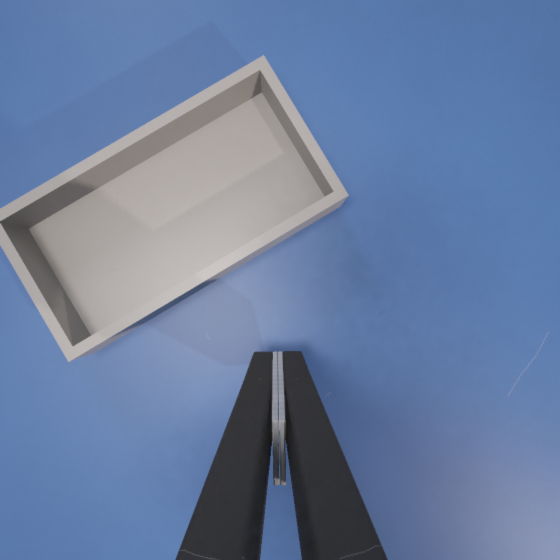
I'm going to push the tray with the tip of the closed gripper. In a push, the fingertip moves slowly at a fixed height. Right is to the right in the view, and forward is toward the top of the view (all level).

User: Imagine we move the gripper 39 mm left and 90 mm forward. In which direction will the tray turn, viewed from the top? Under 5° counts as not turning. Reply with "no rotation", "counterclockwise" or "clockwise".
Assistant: counterclockwise

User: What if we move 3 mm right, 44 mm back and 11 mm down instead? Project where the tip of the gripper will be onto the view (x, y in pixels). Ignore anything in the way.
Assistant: (286, 480)

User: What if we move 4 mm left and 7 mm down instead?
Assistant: (268, 372)

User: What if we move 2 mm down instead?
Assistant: (278, 376)

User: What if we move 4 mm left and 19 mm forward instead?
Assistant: (267, 324)

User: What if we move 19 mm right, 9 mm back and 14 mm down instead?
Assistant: (323, 389)

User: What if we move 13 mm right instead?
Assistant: (311, 376)
